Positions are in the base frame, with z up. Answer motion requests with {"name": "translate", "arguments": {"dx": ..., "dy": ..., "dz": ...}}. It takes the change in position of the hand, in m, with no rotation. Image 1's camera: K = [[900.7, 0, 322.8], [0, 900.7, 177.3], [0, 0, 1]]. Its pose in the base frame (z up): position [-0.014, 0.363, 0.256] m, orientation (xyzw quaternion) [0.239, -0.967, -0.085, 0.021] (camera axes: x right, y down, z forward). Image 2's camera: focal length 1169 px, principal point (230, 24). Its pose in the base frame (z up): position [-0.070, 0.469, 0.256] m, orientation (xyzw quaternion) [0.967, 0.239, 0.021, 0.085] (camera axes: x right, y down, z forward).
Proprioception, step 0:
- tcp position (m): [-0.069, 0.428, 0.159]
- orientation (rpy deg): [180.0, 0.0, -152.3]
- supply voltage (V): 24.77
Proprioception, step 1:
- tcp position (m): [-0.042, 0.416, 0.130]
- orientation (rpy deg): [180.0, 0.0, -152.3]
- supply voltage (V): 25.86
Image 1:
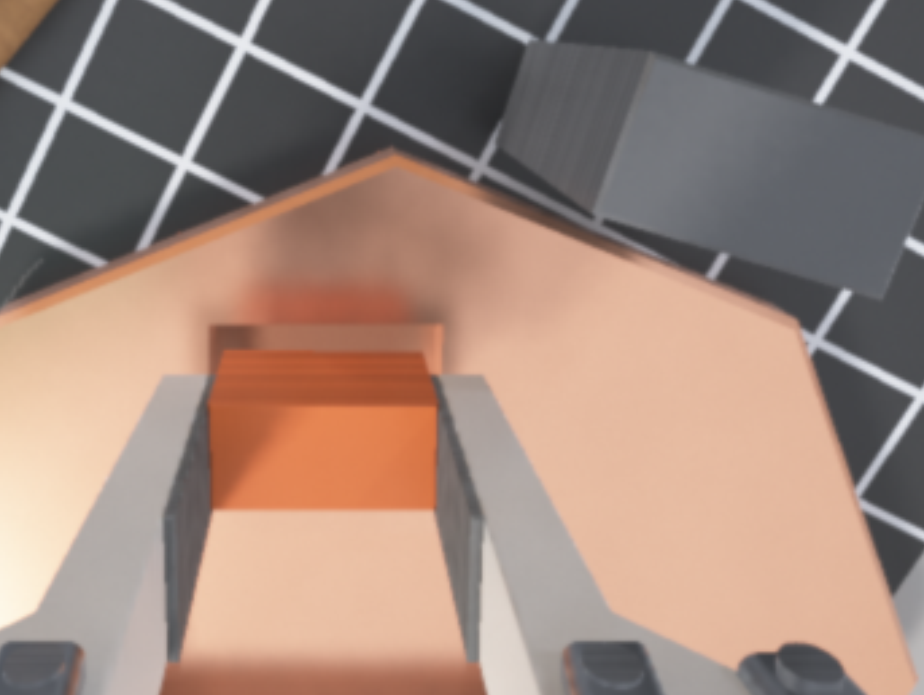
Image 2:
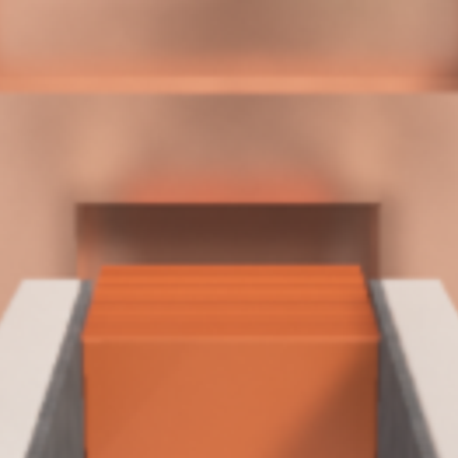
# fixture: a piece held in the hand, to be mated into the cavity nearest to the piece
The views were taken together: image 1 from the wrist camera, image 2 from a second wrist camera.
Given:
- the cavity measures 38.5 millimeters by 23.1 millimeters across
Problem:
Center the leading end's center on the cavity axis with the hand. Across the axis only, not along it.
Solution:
{"name": "translate", "arguments": {"dx": -0.001, "dy": 0.002, "dz": 0.000}}
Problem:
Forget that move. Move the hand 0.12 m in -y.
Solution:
{"name": "translate", "arguments": {"dx": 0.000, "dy": -0.120, "dz": 0.000}}
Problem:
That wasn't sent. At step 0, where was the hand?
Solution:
[-0.069, 0.428, 0.159]
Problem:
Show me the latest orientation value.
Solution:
[180.0, 0.0, -152.3]
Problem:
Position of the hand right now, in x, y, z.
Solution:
[-0.042, 0.416, 0.130]
